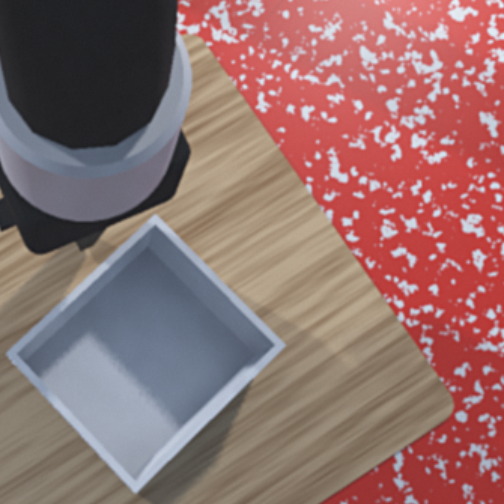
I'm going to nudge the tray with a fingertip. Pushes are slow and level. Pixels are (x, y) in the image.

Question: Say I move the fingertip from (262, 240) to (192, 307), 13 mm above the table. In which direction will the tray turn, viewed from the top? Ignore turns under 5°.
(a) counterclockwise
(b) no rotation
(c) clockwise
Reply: b
